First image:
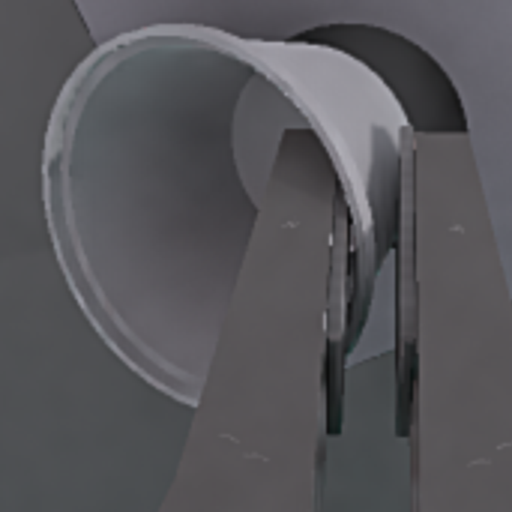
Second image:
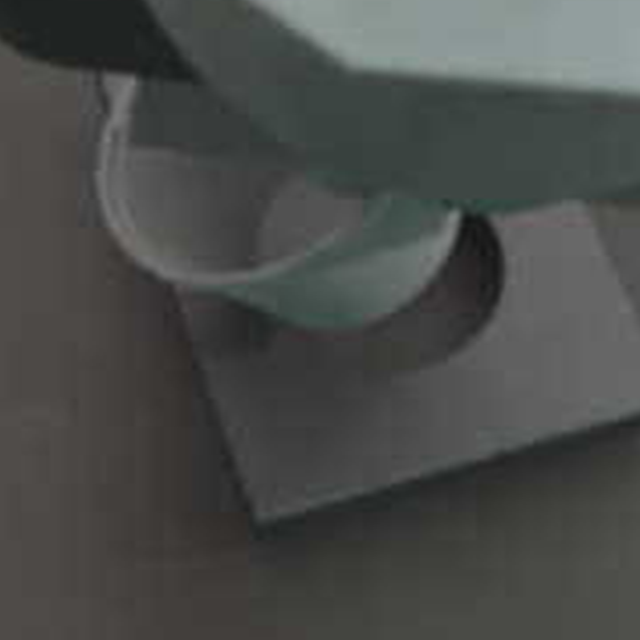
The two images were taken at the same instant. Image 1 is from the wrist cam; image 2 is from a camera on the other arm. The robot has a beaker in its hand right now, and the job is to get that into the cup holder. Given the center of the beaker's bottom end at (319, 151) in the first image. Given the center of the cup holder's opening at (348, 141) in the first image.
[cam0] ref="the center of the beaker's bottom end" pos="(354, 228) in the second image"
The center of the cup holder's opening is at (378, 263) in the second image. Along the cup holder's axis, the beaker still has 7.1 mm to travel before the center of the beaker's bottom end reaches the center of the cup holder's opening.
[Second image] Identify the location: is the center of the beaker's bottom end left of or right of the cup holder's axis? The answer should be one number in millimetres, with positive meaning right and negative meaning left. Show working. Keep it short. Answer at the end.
Leading end at (354, 228), cup holder at (378, 263)
Gap along the axis ≈ 7.1 mm
Pushed straight in, it lands at (352, 257)
Its miss has a component of 26.4 px left
Scale that way ≈ 7.39 px/mm
Offset = 26.4 / 7.39 = 3.6 mm
Answer: -3.6
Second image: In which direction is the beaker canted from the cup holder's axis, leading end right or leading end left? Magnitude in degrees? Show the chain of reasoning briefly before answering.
Leading end at (354, 228)
10 mm back along its center line: (321, 191)
If it were straight, that would be at (357, 185)
The difference has a component of 35.8 px left
At about 7.74 px/mm, that's 35.8 / 7.74 = 4.6 mm
Its tail end leans asin(4.6 / 10) = 27° that way, so its leading end points right
Answer: right, 27 degrees
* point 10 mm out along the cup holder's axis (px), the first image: (344, 162)
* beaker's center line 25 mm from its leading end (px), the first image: (205, 216)
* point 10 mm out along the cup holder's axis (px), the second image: (382, 222)
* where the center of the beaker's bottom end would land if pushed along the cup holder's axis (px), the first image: (323, 137)
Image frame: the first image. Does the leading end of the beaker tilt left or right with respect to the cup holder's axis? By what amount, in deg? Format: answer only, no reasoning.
right, 26 degrees
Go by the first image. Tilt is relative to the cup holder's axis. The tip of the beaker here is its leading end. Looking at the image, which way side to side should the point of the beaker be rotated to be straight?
Left
